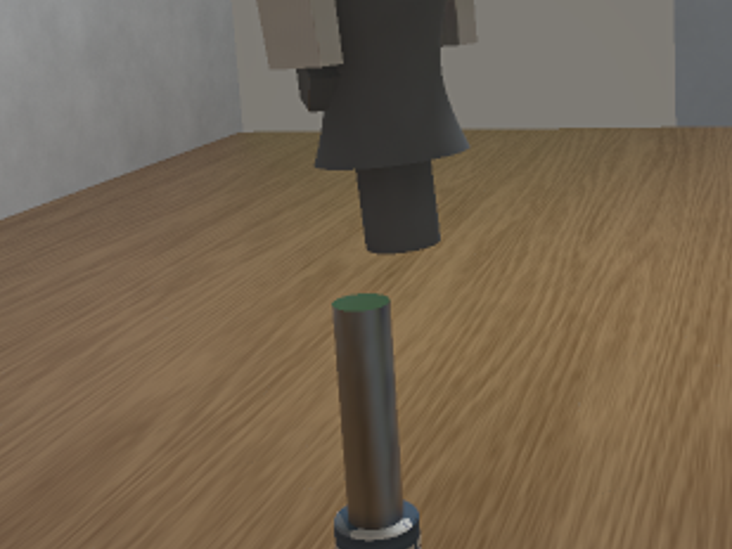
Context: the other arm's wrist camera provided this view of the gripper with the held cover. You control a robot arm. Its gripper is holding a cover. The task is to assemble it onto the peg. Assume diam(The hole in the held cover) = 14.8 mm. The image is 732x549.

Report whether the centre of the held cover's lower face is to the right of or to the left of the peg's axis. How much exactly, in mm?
Right, 11.2 mm
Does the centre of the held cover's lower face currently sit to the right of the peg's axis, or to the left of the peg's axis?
Right
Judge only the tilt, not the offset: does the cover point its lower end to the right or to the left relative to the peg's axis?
Right
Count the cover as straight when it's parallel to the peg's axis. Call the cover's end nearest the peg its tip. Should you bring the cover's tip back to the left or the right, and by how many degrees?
The left, 4°
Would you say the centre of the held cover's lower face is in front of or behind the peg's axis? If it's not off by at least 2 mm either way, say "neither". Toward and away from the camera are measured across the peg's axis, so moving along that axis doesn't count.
Behind
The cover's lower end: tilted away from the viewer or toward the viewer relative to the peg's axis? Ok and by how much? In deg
Toward, 3°
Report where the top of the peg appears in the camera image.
(361, 302)
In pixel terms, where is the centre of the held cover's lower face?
(403, 245)
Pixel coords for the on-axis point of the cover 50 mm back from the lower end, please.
(377, 42)
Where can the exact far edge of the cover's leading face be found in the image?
(402, 237)
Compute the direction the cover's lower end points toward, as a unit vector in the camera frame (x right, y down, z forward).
[0.12, 0.98, 0.14]
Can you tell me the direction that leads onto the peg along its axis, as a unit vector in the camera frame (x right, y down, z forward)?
[0.05, 0.98, 0.18]
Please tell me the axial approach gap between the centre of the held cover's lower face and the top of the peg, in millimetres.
11.0 mm
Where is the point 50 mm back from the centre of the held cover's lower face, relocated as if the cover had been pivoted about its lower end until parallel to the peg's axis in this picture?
(390, 41)
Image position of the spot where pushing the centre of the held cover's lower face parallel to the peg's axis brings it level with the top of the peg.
(406, 287)
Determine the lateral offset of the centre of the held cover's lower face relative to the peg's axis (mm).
14.3 mm
